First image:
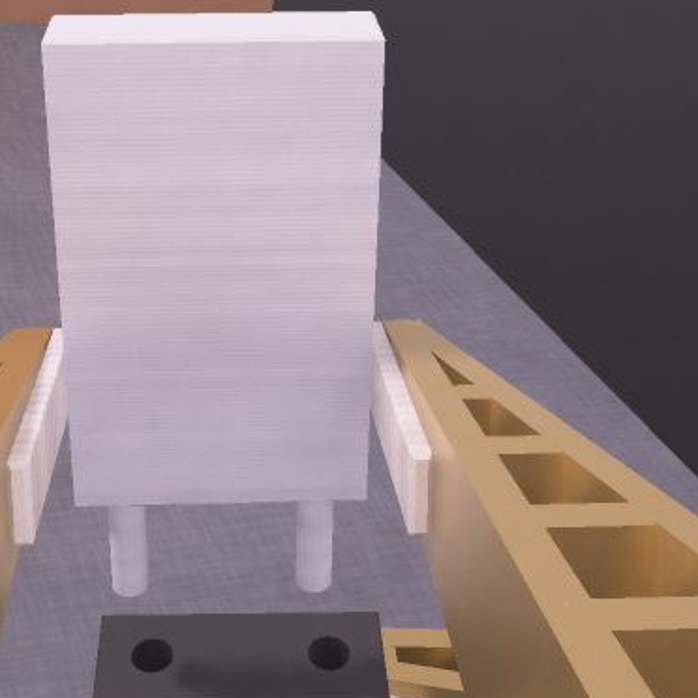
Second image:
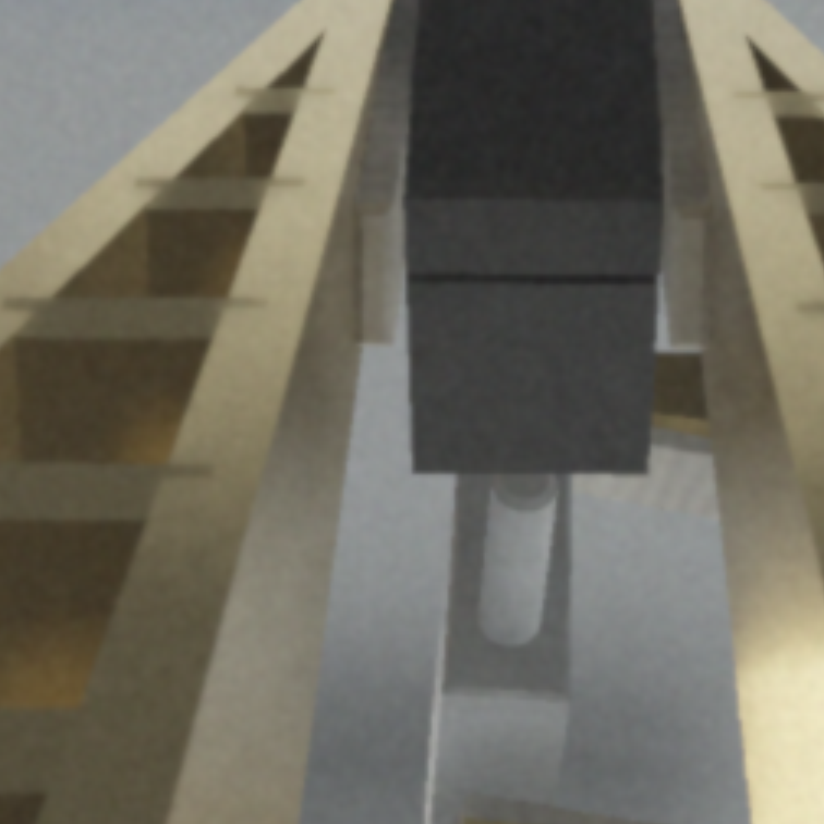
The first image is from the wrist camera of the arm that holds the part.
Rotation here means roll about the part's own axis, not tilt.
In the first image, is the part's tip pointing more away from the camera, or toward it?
away
